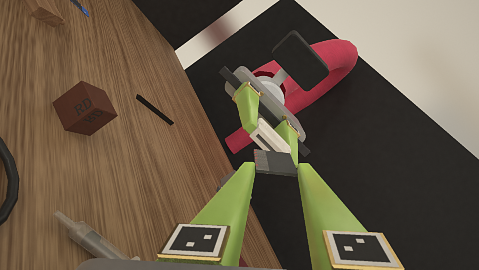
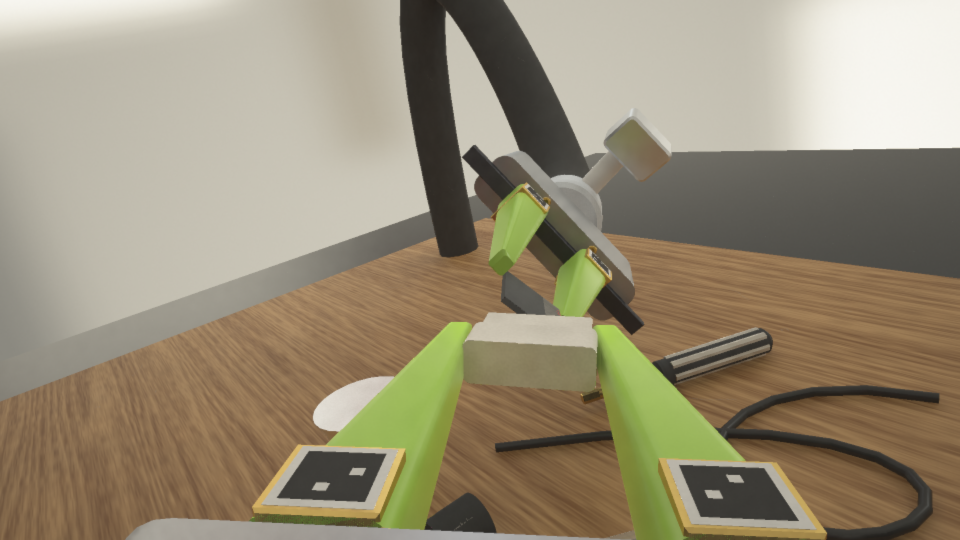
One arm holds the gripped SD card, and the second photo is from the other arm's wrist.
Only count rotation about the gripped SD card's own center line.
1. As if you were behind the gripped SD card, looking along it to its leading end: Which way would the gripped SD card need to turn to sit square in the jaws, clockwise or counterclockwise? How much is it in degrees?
8.3 degrees counterclockwise
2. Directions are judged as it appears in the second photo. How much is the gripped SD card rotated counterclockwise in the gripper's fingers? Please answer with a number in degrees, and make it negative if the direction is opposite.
8.3
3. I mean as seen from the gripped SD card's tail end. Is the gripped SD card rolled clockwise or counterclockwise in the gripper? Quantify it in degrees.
8.3 degrees clockwise
